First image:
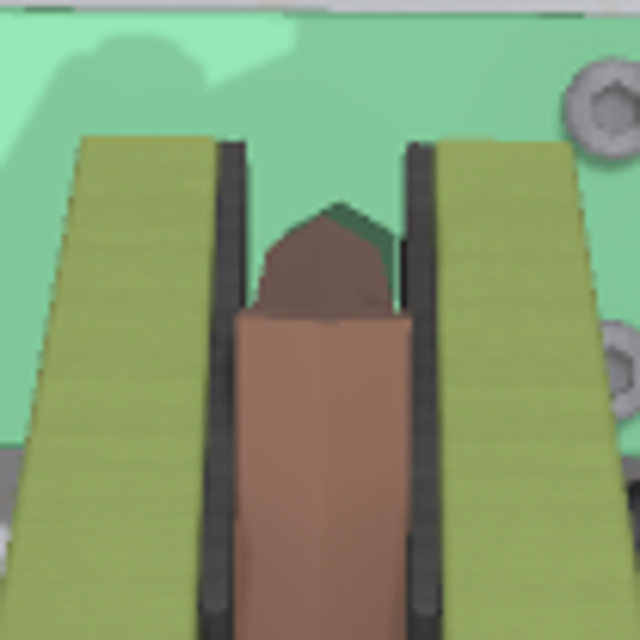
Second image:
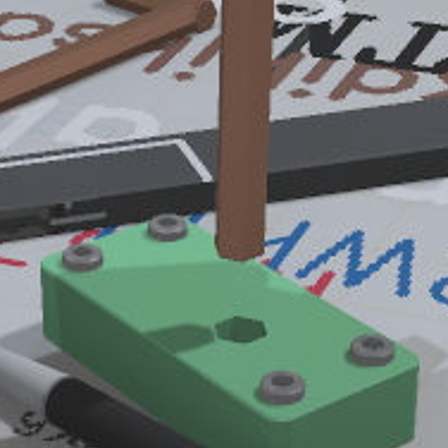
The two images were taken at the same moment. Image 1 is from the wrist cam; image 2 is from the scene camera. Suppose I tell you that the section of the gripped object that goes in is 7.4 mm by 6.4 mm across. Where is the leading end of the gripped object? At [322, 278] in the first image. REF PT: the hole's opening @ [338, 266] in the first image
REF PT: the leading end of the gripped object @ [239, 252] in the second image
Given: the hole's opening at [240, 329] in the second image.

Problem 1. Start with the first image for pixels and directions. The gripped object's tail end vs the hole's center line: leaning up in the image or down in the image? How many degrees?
up, 1°
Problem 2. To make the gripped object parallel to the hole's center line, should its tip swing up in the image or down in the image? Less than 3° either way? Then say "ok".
ok
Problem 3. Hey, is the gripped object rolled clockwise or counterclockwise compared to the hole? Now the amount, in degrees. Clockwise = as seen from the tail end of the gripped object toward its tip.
0°
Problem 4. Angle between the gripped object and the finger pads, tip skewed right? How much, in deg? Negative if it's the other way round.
0
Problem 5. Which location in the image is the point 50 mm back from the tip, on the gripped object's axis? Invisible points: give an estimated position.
[322, 362]
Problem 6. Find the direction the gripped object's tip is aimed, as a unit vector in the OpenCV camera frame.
[0.02, -0.07, 1.00]
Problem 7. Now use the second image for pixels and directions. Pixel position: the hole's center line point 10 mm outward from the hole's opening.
[241, 267]
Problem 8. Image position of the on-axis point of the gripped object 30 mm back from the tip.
[246, 47]
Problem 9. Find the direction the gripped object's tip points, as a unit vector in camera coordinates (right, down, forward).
[0.00, 0.87, 0.49]
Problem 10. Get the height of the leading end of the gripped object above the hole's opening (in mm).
11.9 mm
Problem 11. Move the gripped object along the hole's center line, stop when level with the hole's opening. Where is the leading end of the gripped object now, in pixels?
[238, 326]
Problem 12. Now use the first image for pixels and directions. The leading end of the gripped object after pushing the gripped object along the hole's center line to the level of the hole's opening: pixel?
[322, 259]
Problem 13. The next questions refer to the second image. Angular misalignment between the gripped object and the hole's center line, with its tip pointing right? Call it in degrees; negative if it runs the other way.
-1
